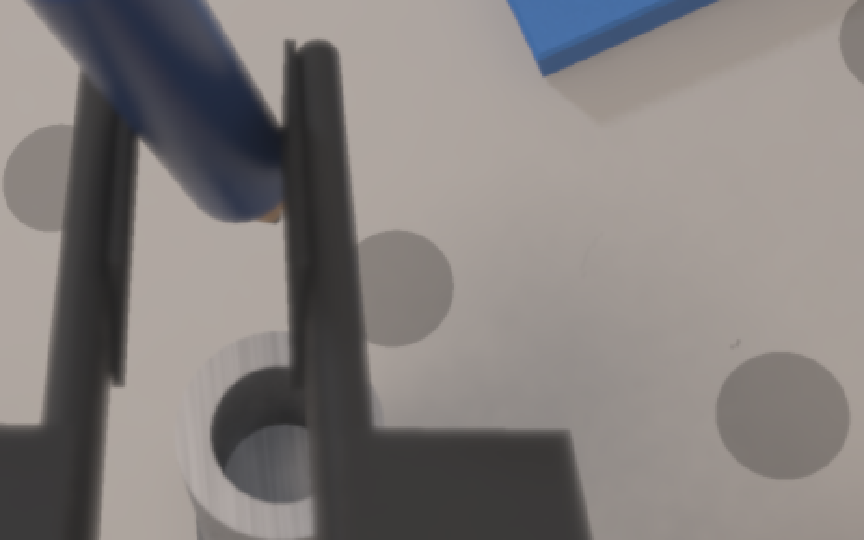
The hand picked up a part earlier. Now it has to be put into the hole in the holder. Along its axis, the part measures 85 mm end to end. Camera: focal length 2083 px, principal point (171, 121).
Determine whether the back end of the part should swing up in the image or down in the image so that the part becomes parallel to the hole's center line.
up

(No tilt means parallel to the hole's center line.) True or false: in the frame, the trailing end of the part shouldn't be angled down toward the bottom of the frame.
True

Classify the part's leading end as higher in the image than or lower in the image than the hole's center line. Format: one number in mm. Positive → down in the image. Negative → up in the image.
-18.2

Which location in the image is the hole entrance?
(280, 434)

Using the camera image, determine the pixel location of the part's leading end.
(275, 219)

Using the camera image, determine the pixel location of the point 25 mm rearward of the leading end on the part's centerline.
(225, 148)

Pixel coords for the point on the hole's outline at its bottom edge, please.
(281, 503)

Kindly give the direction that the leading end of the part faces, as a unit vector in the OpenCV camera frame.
[0.22, 0.29, 0.93]

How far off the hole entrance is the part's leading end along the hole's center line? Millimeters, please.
Hard to tell from nearly end-on: about 0 to 21 mm. A look from the side would settle it.

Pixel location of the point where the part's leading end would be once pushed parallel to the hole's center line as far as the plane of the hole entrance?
(278, 260)

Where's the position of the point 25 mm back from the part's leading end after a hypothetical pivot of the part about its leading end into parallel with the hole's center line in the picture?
(269, 131)
